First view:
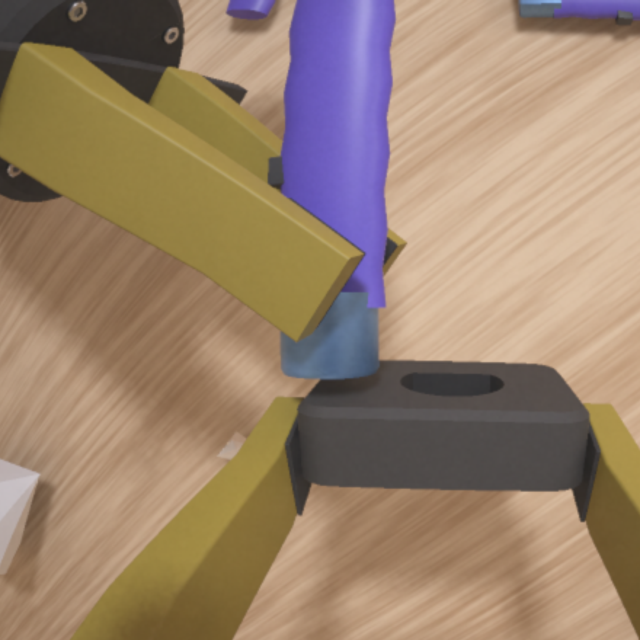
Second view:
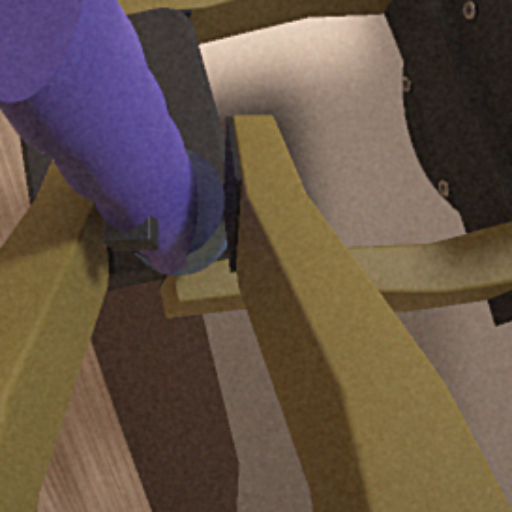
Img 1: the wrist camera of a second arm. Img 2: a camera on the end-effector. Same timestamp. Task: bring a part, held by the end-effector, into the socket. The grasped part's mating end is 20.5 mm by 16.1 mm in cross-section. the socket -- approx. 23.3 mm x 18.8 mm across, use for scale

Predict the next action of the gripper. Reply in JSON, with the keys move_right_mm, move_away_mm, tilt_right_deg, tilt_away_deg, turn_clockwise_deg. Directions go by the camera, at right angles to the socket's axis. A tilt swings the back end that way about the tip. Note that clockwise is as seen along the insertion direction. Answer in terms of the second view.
{"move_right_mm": -6.7, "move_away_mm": 26.1, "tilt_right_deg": 6, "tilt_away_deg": -1, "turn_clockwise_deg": -12}
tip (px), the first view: (329, 371)
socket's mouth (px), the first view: (452, 381)
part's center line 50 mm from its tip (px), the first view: (333, 135)
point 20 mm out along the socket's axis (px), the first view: (454, 291)
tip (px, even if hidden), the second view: (180, 225)
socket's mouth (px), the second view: (117, 125)
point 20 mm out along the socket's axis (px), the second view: (102, 83)
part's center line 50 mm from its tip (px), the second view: (119, 131)
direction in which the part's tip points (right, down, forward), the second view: [0.16, 0.34, 0.92]
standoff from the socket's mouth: 3.9 mm
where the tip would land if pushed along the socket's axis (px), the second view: (181, 230)
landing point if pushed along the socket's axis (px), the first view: (330, 389)
